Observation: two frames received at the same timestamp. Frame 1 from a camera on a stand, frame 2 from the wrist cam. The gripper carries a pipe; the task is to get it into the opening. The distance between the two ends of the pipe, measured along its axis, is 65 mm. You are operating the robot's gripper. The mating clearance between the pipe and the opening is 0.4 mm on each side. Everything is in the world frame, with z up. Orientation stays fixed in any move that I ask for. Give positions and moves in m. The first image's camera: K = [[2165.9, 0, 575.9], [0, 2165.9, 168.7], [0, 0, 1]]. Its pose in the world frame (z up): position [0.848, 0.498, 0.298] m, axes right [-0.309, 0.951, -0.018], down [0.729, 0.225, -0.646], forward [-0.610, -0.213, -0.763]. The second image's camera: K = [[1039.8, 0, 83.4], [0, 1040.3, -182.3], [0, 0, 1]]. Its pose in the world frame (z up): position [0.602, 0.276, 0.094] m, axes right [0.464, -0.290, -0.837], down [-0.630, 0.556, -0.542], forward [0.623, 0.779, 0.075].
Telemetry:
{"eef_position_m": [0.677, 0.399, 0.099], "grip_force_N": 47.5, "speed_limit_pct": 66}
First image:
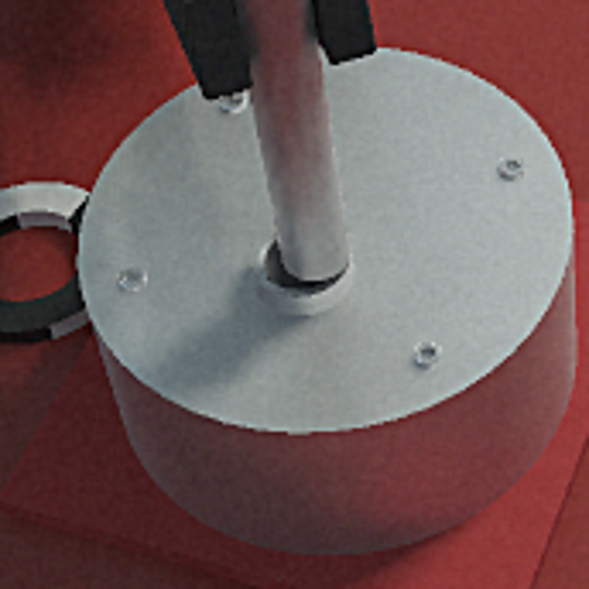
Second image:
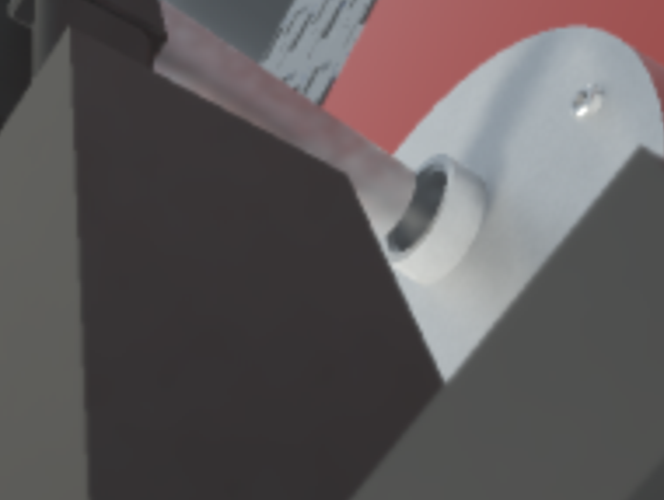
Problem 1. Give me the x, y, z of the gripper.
[0.677, 0.399, 0.099]
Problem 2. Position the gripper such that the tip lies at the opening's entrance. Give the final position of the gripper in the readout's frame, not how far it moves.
[0.677, 0.396, 0.097]
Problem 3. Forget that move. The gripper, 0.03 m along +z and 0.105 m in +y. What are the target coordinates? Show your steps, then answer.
Now at [0.677, 0.399, 0.099]
Move by [0.000, 0.105, 0.030]
x: 0.677 + 0.000 = 0.677
y: 0.399 + 0.105 = 0.504
z: 0.099 + 0.030 = 0.129
Final answer: [0.677, 0.504, 0.129]
